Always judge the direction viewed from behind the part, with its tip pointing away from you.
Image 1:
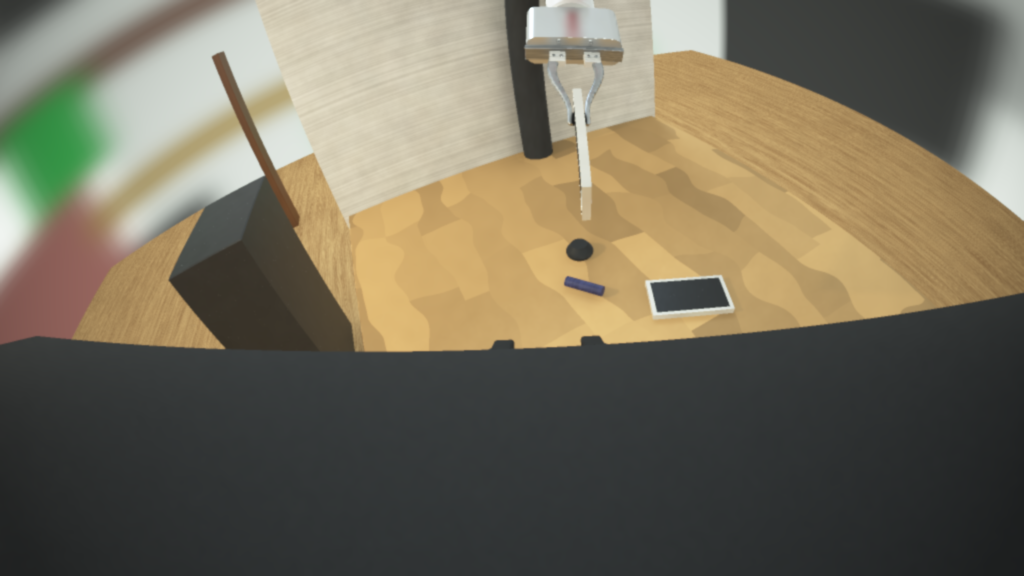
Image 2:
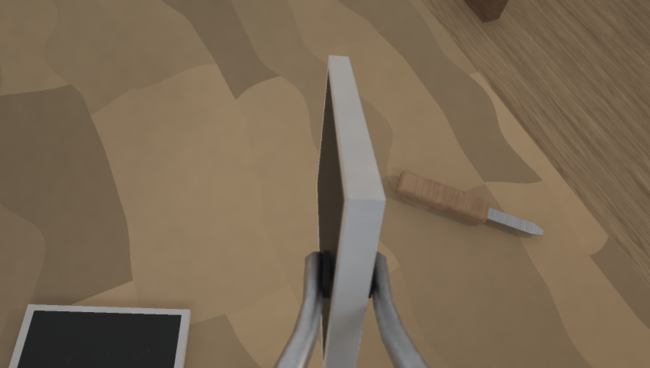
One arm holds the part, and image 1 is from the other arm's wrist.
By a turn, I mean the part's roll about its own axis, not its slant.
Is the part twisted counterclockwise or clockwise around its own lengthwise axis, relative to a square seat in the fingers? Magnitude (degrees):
clockwise, 5 degrees
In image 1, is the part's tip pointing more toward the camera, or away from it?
toward
